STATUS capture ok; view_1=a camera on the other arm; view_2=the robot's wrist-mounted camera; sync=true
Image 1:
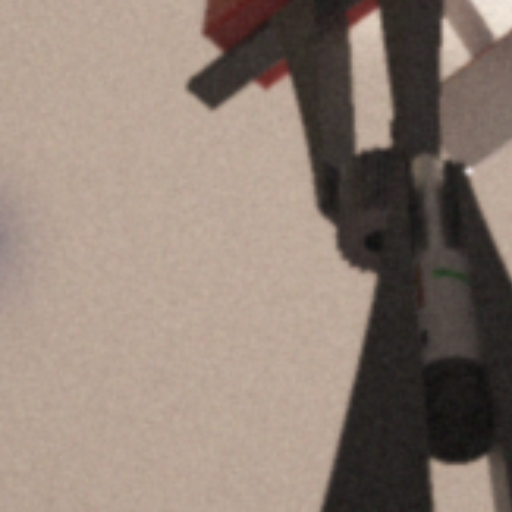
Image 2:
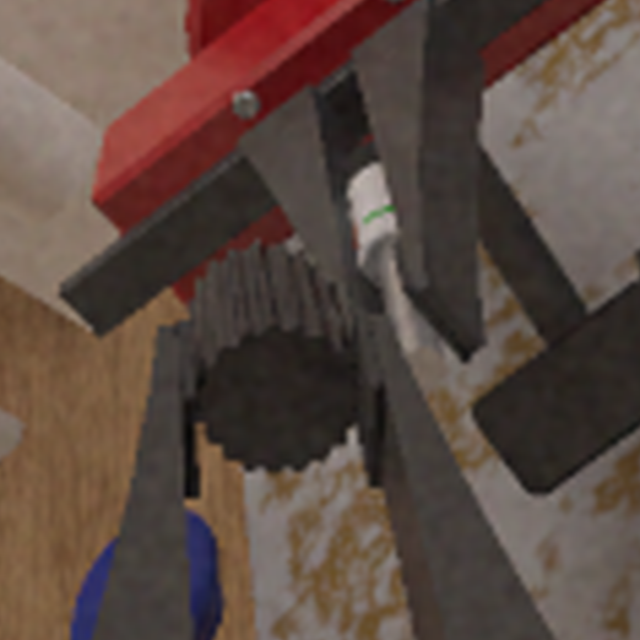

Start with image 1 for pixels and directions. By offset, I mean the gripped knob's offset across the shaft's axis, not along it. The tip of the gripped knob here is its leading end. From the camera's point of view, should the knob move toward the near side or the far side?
Toward the near side.

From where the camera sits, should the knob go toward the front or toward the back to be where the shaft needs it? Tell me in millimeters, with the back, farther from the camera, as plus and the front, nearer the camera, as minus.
-17.9 mm

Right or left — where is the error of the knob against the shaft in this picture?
Left
